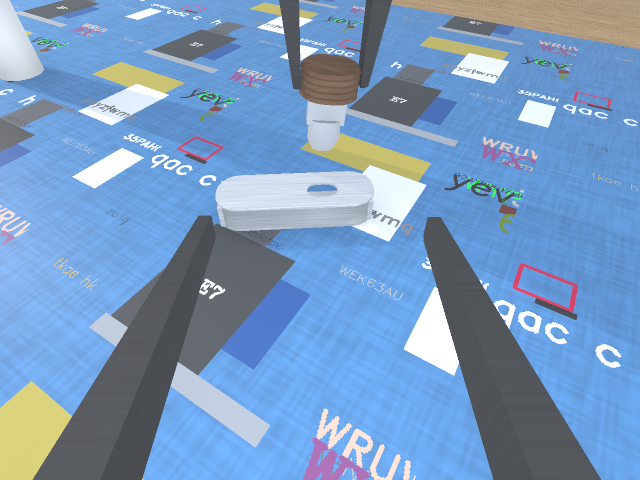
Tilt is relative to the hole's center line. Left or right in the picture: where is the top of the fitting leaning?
Right
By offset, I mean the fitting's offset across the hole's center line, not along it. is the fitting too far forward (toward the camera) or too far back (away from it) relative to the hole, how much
too far back, 10.2 mm
